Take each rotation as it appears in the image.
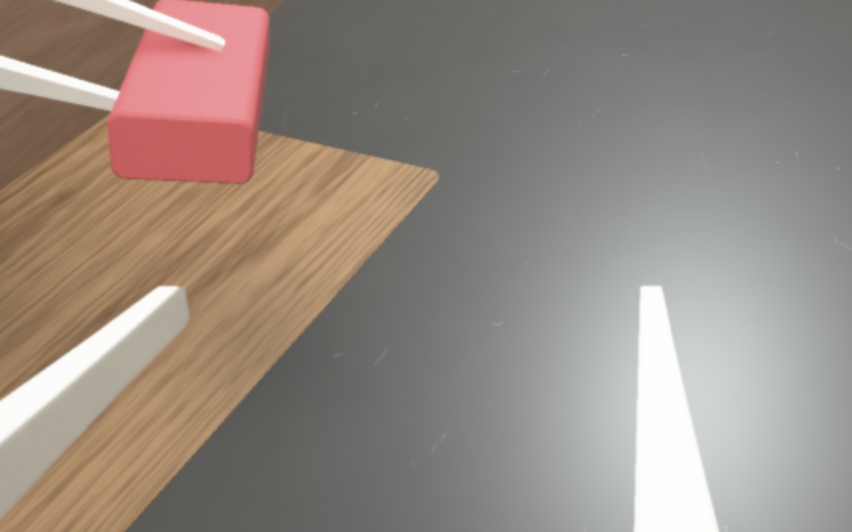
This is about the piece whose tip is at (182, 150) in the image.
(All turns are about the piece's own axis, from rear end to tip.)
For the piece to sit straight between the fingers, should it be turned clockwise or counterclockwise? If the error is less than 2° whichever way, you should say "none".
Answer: clockwise
